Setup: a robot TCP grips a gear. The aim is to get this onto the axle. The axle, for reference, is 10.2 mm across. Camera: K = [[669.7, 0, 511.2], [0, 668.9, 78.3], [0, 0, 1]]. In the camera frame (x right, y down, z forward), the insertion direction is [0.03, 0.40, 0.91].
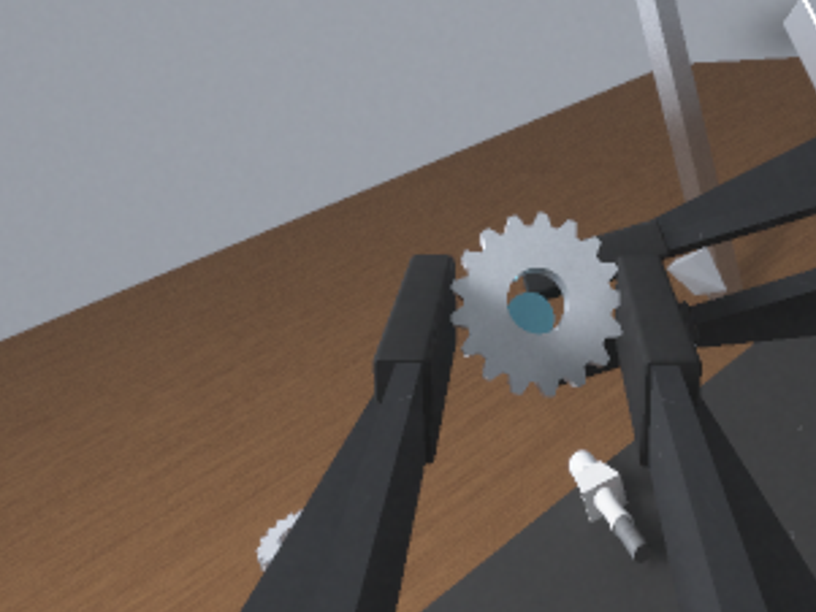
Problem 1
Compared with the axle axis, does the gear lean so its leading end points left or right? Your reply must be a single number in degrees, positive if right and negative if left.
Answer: -6
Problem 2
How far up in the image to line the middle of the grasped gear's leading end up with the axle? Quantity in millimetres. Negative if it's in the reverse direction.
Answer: -3
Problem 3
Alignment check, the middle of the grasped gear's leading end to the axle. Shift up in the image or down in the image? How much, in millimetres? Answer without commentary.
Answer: Down, 3 mm
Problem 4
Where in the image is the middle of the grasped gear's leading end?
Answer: (534, 304)
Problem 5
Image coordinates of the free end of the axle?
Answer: (529, 318)
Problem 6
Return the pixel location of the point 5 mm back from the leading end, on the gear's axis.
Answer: (537, 301)
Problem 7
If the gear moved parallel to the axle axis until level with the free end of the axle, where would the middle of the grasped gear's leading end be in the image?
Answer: (534, 305)
